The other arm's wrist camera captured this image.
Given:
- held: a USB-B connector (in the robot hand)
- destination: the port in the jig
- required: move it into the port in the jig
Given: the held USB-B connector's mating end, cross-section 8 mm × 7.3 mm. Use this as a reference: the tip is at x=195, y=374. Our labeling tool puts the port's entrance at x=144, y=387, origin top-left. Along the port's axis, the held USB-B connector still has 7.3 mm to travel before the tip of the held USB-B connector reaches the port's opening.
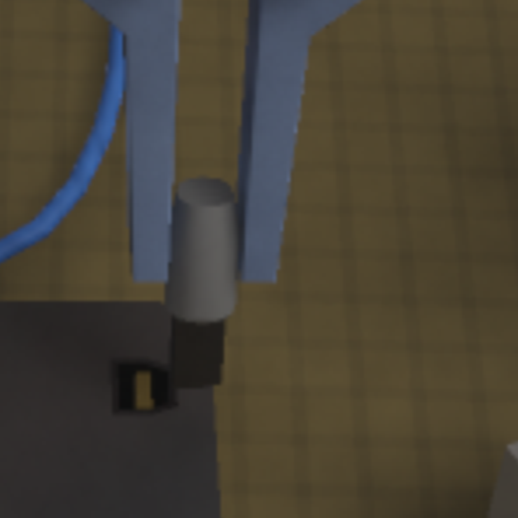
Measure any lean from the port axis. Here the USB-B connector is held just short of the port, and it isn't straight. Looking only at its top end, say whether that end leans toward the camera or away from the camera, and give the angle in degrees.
Away from the camera, 18.4°
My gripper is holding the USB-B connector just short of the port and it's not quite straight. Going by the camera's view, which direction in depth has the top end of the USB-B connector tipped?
Away from the camera
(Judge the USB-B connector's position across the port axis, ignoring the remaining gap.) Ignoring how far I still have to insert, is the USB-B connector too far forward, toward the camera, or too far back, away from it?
It's too far forward.
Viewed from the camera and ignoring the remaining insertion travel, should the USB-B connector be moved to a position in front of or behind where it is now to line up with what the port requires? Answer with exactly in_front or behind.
behind
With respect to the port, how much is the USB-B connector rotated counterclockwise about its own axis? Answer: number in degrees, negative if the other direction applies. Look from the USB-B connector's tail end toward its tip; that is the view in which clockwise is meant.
0.0
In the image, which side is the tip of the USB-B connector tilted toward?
Right
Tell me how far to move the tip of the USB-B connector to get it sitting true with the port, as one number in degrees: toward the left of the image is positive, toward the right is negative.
2.7°
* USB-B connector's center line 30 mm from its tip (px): x=205, y=193
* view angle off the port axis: 38.0°
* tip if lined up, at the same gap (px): x=146, y=356
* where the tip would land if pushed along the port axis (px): x=192, y=404
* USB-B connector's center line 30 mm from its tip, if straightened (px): x=211, y=237
